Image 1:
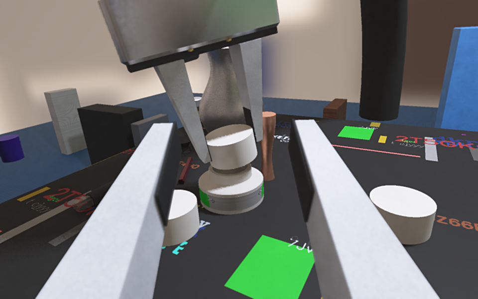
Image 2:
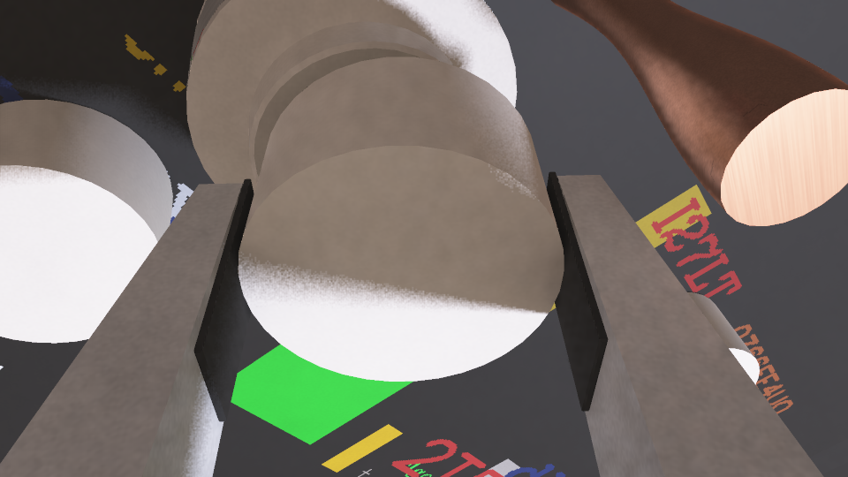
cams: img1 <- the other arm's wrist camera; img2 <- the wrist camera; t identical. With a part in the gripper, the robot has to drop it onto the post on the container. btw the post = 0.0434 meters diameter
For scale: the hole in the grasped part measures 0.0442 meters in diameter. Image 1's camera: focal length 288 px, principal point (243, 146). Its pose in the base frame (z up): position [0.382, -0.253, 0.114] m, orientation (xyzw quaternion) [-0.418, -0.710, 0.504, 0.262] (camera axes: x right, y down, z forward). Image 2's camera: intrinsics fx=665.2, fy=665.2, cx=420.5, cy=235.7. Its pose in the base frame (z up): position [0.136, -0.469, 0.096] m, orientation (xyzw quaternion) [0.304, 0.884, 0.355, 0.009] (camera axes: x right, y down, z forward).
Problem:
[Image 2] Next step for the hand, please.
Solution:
Tilt the part's rear end 10° right, pivoting on its leading end. Shift the part 4.3 mm left and 1.4 mm to the near side. Then push it straight on.
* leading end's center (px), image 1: (233, 157)
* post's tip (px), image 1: (230, 166)
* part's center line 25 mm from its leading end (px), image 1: (228, 134)
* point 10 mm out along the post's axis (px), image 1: (229, 157)
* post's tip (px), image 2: (368, 153)
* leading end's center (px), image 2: (401, 182)
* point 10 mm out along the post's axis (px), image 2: (376, 184)
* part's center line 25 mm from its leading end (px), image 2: (402, 280)
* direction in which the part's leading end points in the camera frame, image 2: [-0.03, -0.65, 0.76]
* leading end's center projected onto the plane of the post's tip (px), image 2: (392, 153)
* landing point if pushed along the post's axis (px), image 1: (234, 165)
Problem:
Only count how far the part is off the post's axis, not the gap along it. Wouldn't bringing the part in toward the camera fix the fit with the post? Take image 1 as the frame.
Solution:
Yes
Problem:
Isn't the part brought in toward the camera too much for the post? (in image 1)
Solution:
No
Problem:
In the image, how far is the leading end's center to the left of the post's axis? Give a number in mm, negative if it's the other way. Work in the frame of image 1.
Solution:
-4.4
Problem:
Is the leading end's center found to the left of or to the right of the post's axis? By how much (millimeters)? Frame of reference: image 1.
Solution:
right, 4.4 mm
